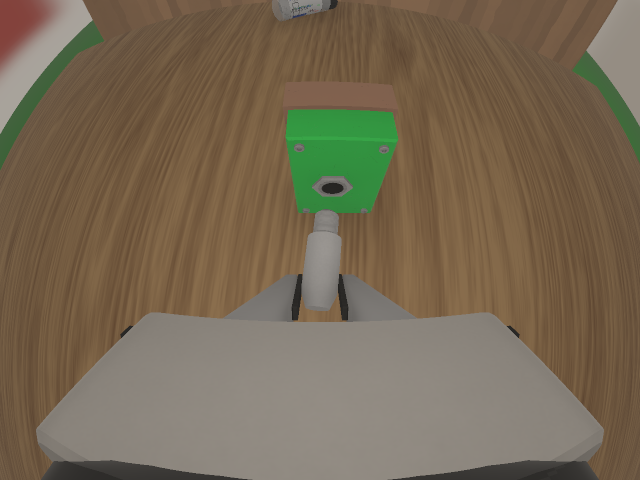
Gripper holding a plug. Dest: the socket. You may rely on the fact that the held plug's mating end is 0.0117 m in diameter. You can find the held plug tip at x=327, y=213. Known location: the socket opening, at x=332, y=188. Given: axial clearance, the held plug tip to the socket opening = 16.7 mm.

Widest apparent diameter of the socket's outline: 22 px
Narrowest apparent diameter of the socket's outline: 11 px
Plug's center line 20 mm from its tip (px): x=323, y=250
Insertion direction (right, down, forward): [0.00, -0.94, 0.33]
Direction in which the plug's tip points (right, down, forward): [0.10, -0.90, 0.42]
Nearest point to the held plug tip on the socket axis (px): x=333, y=216
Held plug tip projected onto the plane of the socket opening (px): x=326, y=184
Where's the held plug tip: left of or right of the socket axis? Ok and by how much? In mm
Left, 3 mm
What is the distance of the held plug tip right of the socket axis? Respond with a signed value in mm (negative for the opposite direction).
-3
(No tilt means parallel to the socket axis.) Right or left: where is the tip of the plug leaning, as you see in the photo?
right
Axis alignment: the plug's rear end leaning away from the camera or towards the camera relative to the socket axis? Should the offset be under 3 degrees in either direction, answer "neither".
Towards
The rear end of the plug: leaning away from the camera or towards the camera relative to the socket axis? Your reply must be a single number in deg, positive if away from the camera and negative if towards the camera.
-5.8
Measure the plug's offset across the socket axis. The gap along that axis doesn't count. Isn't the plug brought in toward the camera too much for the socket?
Yes
